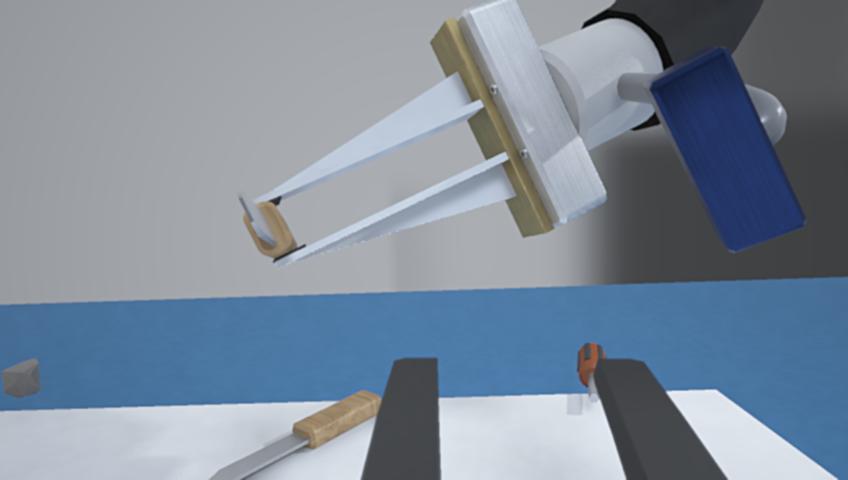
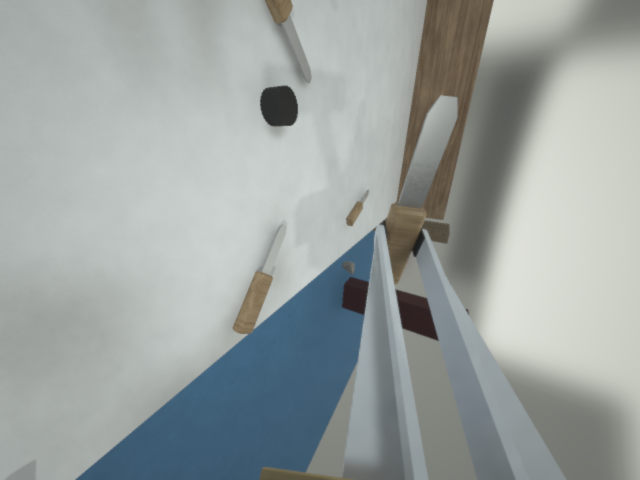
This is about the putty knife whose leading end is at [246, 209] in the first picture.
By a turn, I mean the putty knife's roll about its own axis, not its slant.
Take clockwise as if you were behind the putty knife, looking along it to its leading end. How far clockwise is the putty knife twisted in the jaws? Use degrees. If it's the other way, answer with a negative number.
0.1
